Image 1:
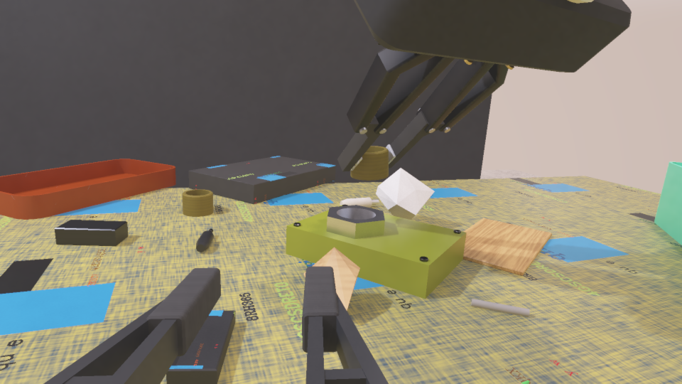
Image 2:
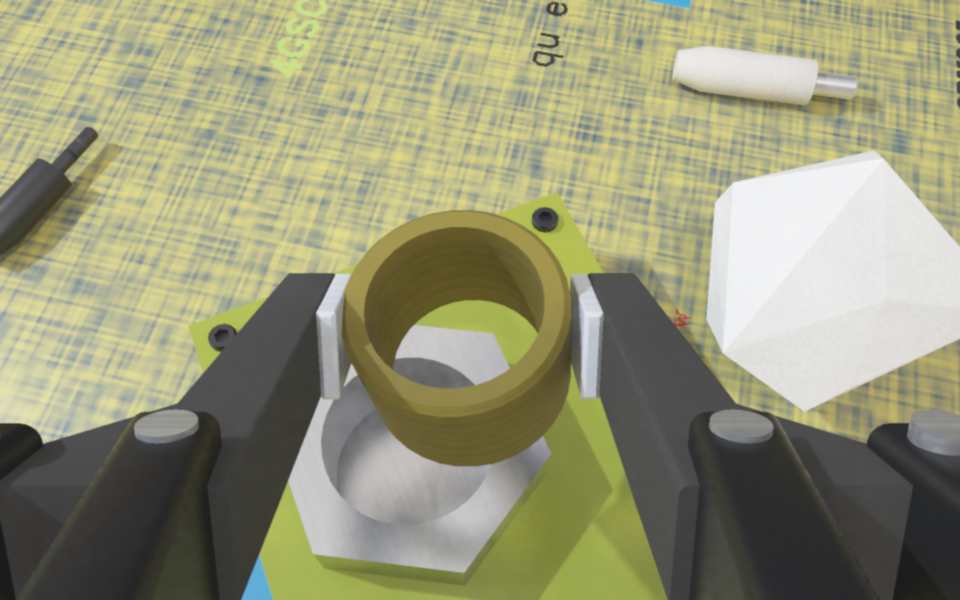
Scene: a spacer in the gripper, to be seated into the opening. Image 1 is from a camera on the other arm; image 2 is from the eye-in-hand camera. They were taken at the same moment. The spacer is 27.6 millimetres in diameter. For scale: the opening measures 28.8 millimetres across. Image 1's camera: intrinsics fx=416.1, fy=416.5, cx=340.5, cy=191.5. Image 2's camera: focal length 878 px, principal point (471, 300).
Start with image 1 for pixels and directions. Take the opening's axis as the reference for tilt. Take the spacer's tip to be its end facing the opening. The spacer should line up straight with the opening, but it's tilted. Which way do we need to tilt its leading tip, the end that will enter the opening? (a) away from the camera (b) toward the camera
b
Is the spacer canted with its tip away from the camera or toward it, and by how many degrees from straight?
Tip away from the camera, 3°
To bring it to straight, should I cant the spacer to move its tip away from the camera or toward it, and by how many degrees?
Tip toward the camera, 3°
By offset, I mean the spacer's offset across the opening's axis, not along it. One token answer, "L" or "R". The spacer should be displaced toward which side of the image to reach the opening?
L
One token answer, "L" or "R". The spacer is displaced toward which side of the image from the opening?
R
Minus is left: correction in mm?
-7.8 mm
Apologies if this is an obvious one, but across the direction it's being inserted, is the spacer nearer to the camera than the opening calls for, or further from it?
further
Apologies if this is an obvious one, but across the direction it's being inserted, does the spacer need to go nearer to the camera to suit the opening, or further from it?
nearer
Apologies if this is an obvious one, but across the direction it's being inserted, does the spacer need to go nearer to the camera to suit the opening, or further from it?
nearer
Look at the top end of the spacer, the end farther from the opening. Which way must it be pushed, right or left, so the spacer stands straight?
Right
